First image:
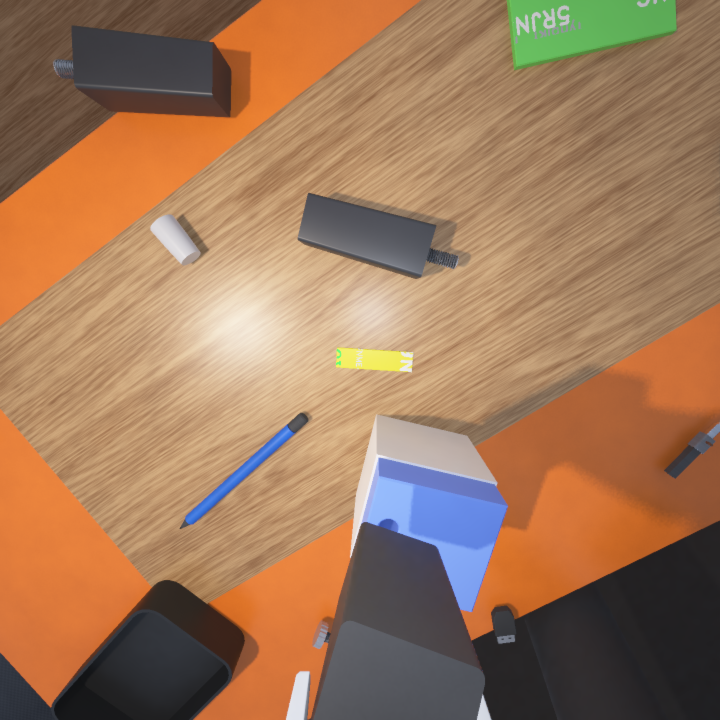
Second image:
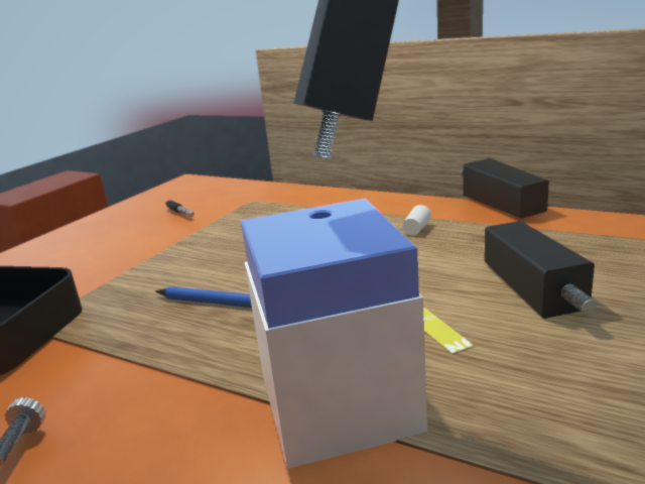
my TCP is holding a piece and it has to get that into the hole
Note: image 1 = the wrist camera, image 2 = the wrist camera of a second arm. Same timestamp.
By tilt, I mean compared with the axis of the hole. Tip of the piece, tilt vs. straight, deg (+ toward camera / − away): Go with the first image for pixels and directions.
-22°

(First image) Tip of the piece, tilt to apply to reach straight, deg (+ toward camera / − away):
22°

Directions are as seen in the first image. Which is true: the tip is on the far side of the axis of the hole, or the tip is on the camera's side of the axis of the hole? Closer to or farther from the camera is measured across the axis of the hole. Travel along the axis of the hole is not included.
Camera's side

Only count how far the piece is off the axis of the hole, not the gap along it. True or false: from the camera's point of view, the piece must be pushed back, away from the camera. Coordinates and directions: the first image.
True

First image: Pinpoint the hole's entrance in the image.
[388, 529]

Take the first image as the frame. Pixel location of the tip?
[388, 558]

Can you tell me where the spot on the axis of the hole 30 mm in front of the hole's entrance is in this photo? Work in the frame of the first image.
[390, 569]

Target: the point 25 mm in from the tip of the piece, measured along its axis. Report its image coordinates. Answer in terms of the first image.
[388, 578]

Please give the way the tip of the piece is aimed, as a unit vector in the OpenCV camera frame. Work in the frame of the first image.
[0.06, 0.20, 0.98]

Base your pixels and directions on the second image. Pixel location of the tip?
[321, 156]

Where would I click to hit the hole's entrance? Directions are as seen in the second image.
[320, 214]

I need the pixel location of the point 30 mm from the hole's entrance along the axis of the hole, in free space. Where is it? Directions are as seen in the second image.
[314, 156]

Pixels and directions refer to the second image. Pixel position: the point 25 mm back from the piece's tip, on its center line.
[333, 105]

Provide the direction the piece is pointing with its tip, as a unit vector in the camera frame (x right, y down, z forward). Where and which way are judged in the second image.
[-0.23, 0.95, 0.21]

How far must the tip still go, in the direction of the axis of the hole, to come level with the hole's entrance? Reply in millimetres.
28.6 mm

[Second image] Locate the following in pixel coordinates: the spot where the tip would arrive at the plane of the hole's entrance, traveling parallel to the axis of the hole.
[326, 211]

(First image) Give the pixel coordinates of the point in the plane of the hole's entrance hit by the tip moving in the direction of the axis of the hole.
[386, 522]

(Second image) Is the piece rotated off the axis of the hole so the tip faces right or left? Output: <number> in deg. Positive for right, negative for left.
-19

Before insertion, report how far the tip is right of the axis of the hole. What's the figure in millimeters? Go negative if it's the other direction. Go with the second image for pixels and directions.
3.3

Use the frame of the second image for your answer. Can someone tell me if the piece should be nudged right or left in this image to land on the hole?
It should be nudged left.
